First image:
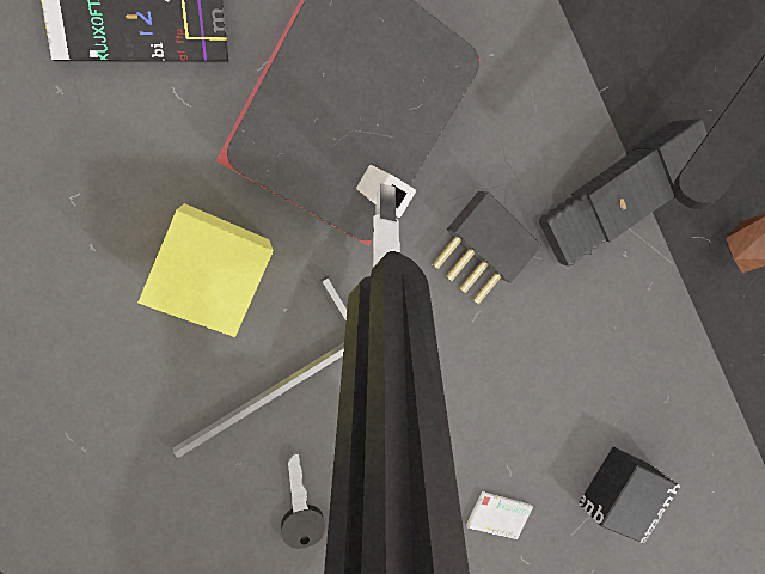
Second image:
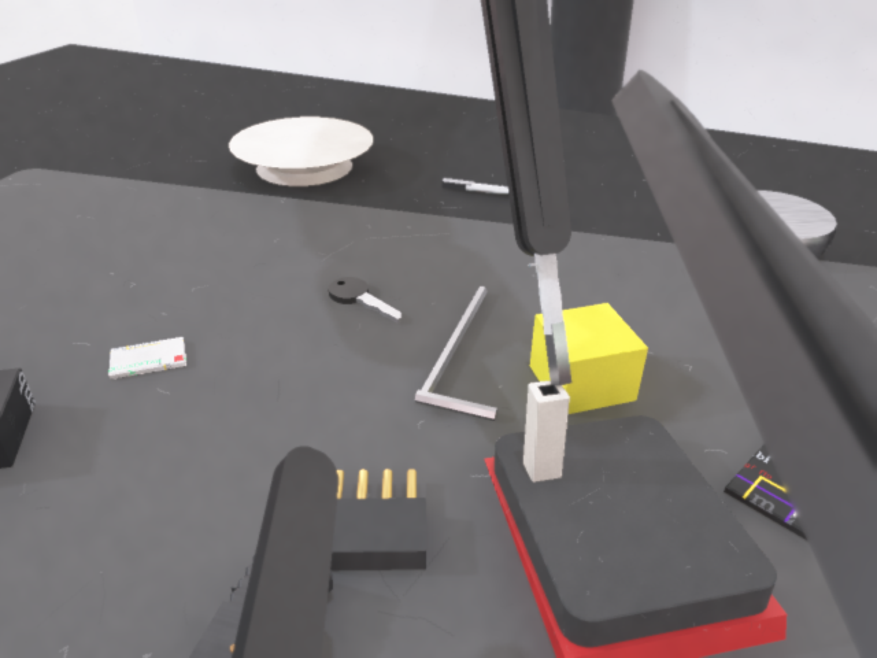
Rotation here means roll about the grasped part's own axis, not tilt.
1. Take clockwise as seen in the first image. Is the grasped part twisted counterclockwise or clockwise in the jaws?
counterclockwise
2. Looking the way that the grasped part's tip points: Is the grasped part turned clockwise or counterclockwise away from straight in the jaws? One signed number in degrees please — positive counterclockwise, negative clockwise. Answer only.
19.6
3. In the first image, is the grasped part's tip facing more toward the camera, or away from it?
away
